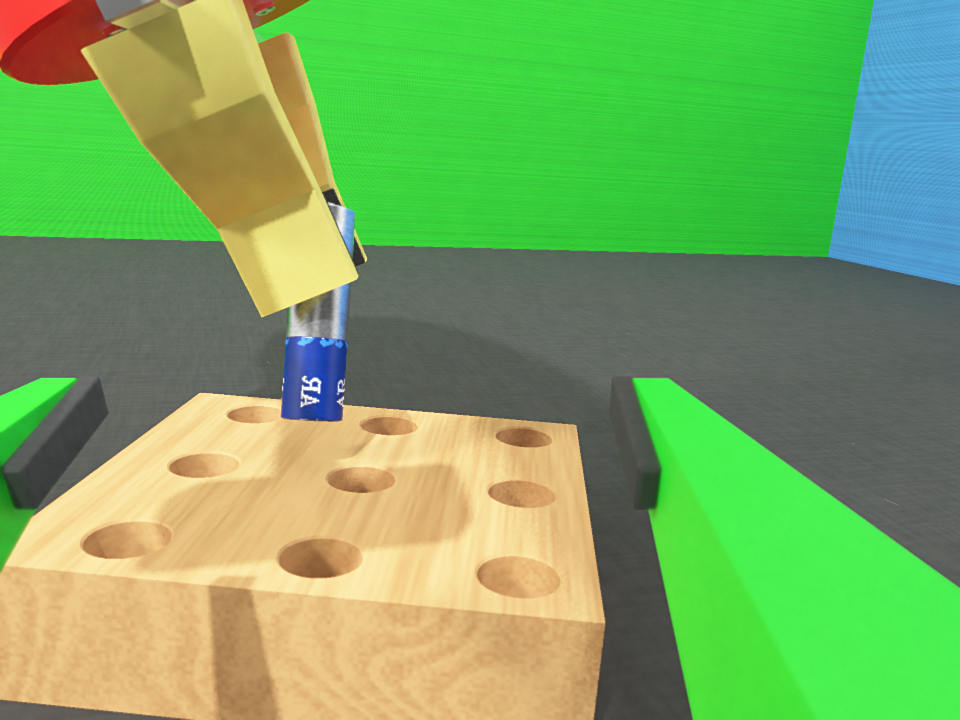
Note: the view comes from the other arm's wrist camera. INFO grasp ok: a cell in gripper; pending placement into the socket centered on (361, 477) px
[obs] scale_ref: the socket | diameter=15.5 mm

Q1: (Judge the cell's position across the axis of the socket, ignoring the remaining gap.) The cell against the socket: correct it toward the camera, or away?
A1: toward the camera
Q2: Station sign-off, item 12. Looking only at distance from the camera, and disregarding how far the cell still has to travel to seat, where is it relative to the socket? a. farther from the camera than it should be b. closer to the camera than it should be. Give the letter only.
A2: a
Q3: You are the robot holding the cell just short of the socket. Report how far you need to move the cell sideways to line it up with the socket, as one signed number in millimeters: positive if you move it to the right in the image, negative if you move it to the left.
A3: +12 mm
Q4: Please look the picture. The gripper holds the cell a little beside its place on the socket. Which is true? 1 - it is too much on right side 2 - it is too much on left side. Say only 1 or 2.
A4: 2
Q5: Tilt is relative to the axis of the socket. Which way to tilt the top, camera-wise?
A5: Toward the camera.
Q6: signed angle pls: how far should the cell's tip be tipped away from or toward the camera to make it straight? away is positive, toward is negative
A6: +18°
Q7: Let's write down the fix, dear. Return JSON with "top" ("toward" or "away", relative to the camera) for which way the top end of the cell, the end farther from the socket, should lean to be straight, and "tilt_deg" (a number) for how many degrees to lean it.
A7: {"top": "toward", "tilt_deg": 18}
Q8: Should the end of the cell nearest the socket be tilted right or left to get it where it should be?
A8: right
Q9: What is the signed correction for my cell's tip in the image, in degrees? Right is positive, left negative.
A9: 2°
